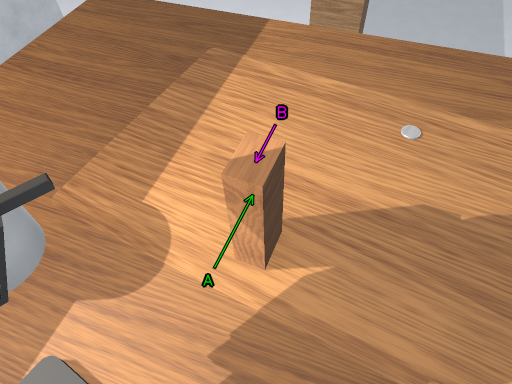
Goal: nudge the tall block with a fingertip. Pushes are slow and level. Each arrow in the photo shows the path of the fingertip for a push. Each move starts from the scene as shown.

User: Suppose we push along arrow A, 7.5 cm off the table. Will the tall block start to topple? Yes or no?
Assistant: Yes

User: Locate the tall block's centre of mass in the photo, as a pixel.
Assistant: (257, 207)

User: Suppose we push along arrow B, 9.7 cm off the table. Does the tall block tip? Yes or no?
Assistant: Yes
